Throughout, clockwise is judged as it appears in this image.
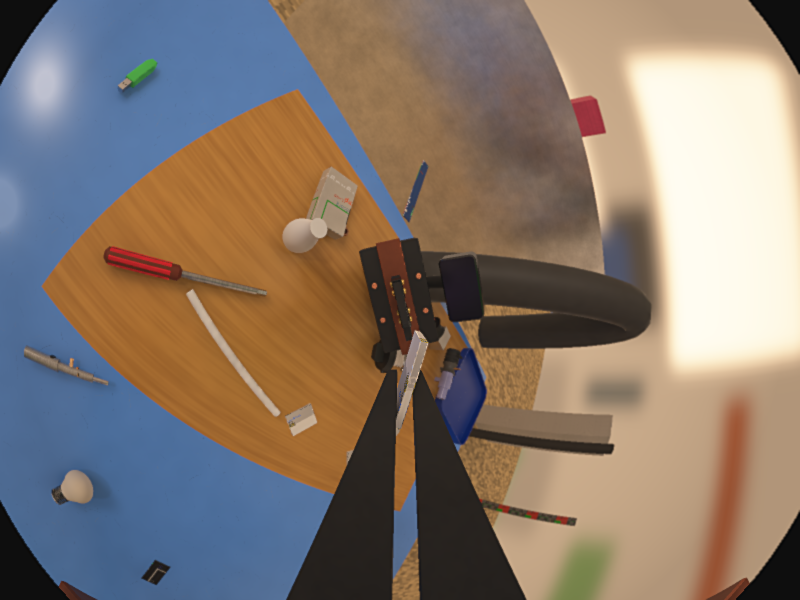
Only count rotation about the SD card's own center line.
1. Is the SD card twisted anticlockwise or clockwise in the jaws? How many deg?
16° clockwise
